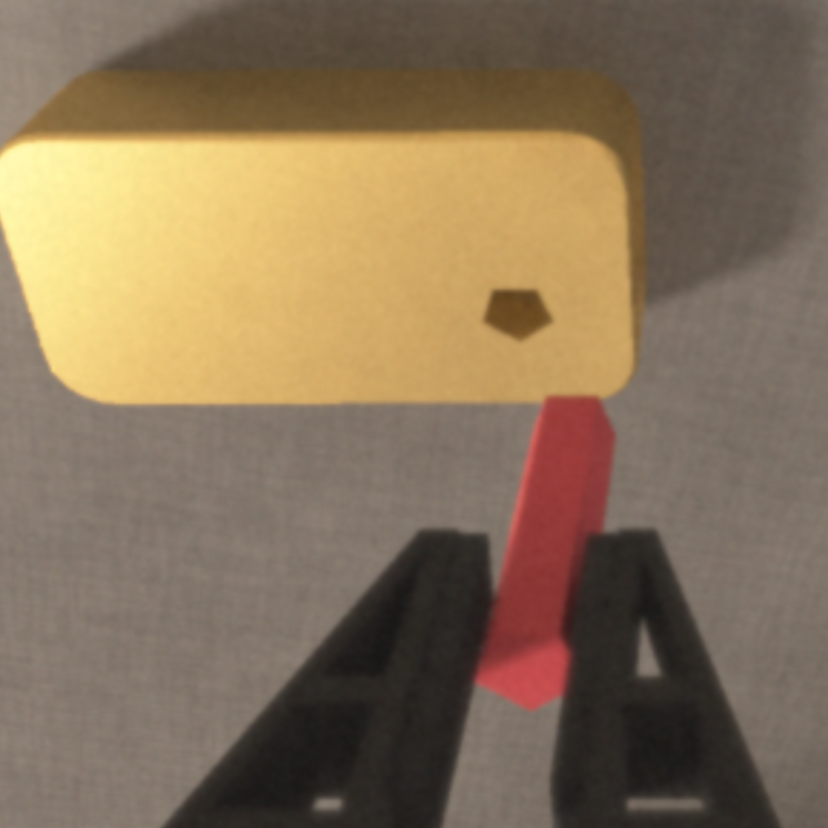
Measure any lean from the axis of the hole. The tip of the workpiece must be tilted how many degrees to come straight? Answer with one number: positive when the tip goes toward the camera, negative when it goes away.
+5°
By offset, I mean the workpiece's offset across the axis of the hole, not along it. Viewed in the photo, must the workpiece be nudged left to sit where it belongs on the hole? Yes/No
Yes
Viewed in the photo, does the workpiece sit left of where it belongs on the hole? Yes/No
No
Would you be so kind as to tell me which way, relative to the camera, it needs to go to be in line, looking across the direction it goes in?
Away from the camera
